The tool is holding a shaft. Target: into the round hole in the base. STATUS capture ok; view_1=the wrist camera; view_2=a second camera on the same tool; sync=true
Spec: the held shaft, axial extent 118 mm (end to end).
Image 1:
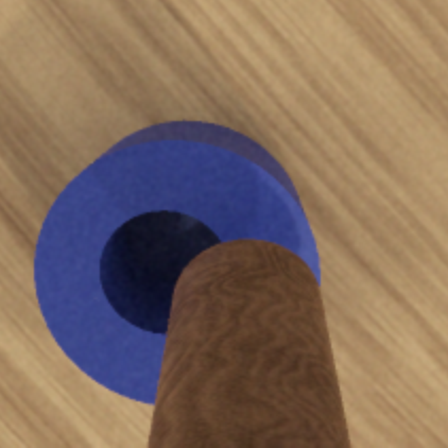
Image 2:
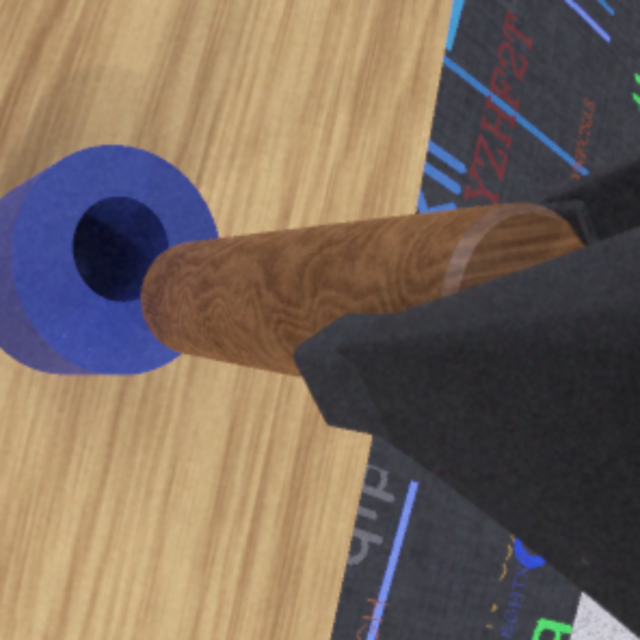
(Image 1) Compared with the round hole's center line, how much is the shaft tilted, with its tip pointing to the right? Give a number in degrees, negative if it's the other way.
-1
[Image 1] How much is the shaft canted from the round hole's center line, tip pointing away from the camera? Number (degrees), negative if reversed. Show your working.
Tip at (247, 301)
30 mm back along its center line: (248, 386)
If it were straight, that would be at (248, 358)
The difference has a component of 28.8 px further from the camera
At about 5.94 px/mm, that's 28.8 / 5.94 = 4.8 mm
Its tail end leans asin(4.8 / 30) = 9° that way, so its tip points nearer to the camera
Answer: -9
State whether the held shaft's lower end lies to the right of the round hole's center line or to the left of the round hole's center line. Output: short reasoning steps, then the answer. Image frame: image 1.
Tip at (247, 301), round hole at (165, 273)
Gap along the axis ≈ 20.6 mm
Pushed straight in, it lands at (246, 272)
Its miss has a component of 80.4 px to the right
Scale that way ≈ 4.91 px/mm
Offset = 80.4 / 4.91 = 16.4 mm
Answer: Right
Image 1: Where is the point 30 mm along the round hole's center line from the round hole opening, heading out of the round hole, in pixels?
(150, 318)
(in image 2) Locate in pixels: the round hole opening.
(122, 248)
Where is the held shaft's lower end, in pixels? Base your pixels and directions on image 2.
(192, 298)
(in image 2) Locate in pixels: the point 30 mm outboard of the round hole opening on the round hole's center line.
(176, 233)
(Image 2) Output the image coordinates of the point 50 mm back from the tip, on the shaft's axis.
(286, 301)
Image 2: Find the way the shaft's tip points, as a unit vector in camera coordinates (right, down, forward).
[-0.47, -0.02, 0.88]
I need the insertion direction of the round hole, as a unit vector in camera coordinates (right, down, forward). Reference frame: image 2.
[-0.59, 0.06, 0.80]
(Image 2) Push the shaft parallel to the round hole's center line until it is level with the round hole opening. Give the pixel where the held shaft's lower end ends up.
(154, 303)
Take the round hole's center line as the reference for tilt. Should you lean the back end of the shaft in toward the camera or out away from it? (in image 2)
away
